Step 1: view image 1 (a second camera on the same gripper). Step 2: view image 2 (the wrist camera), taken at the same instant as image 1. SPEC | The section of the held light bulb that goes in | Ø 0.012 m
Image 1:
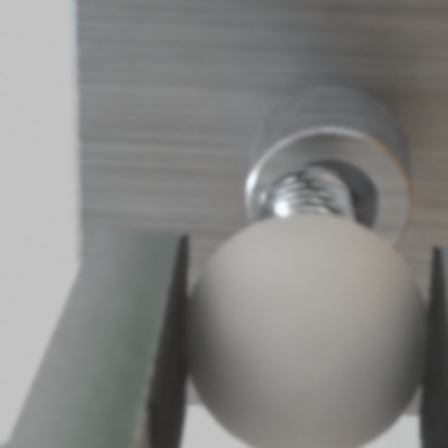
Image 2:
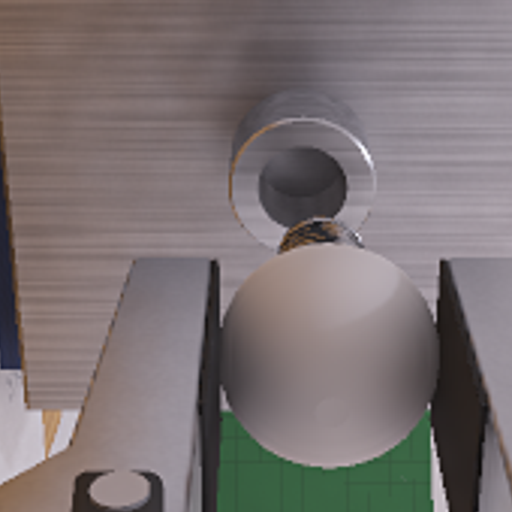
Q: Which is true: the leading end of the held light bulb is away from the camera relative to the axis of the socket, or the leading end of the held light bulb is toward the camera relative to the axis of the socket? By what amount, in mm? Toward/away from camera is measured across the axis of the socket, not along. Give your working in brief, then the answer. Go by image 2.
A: Image 2: leading end at (321, 256), socket at (302, 189)
Image 1: leading end at (310, 209), socket at (329, 204)
Let g be the gap along the axis, d the offset away from image 2's camera, and s the offset to the right in image 2
s ≈ 1.9 mm
In image 2 it looks 8.9 mm out along the axis: 0.38 g + 0.93 d - 0.01 s = 8.9
In image 1 it looks 0.6 mm out along the axis: 0.46 g - 0.89 d + 0.04 s = 0.6
Solving: g = 11.0 mm, d = 5.1 mm
Answer: away, 5.1 mm
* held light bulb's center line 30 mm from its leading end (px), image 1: (305, 353)
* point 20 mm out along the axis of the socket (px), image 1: (327, 287)
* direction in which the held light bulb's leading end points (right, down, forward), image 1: [0.04, -0.46, 0.89]
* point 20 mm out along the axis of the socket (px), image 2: (305, 250)
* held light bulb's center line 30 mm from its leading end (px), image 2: (329, 368)
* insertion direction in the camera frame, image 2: [0.00, -0.42, 0.91]
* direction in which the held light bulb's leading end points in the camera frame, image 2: [0.01, -0.41, 0.91]
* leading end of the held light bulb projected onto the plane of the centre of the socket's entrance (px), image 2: (318, 222)
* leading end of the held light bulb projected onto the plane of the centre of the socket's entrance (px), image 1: (312, 167)

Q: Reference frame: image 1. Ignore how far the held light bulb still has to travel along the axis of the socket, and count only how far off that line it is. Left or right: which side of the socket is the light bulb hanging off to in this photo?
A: left

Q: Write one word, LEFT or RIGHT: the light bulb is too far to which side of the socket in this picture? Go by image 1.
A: LEFT

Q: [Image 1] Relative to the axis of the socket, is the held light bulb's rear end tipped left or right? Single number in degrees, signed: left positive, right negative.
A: 0

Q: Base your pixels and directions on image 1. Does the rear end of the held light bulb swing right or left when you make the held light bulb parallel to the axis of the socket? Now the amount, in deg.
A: 0°
